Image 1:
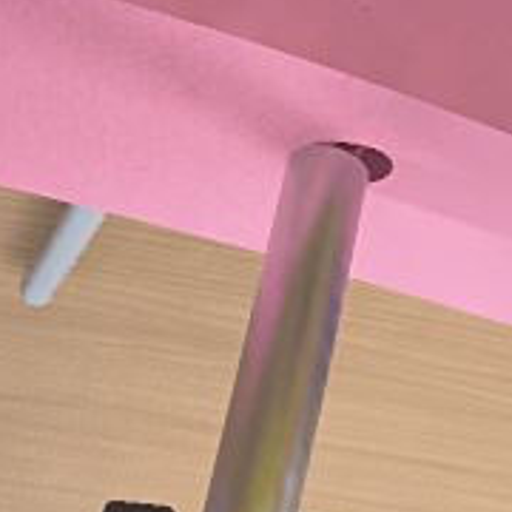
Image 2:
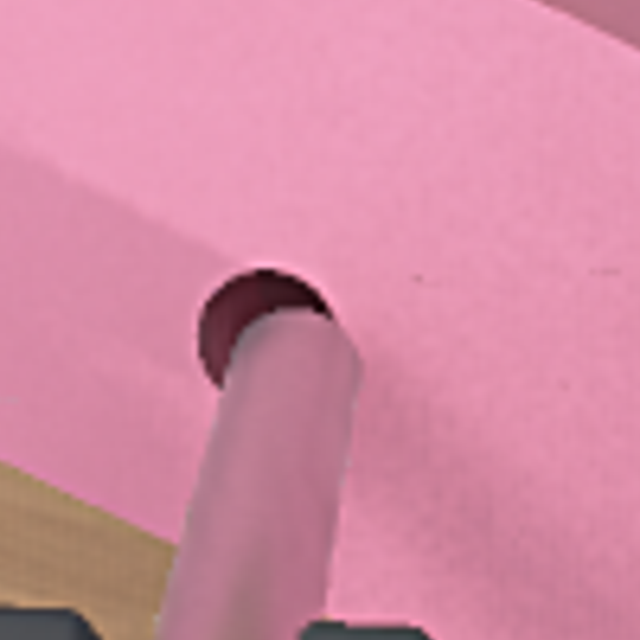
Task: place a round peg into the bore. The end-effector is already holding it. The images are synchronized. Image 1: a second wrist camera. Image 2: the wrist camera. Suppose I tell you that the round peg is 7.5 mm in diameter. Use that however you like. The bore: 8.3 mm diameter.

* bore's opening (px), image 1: (347, 164)
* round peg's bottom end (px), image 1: (329, 162)
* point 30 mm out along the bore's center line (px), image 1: (324, 486)
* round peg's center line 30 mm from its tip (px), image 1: (260, 471)
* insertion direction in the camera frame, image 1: [0.11, -0.97, 0.20]
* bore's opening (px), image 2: (268, 341)
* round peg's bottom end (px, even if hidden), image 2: (296, 366)
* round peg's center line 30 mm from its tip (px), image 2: (242, 612)
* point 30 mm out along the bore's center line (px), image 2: (124, 516)
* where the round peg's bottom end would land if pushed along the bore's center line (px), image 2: (299, 363)
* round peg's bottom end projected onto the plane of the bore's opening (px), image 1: (329, 156)

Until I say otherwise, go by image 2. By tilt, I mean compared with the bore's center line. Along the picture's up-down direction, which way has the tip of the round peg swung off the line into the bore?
Upward

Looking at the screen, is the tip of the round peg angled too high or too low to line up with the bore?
Too high

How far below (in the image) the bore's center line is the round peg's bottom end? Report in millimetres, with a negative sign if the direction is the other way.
1.4
